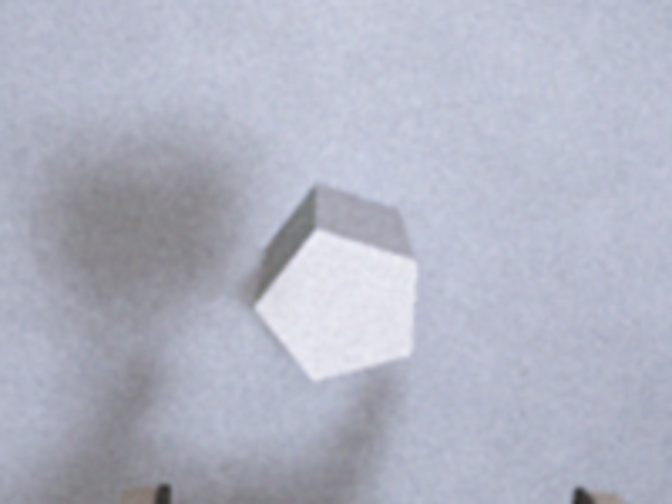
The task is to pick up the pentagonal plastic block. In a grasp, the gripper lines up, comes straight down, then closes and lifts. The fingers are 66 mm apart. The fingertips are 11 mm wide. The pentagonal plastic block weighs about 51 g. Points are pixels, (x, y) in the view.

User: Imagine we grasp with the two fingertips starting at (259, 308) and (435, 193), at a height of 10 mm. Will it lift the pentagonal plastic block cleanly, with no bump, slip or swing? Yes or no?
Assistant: Yes
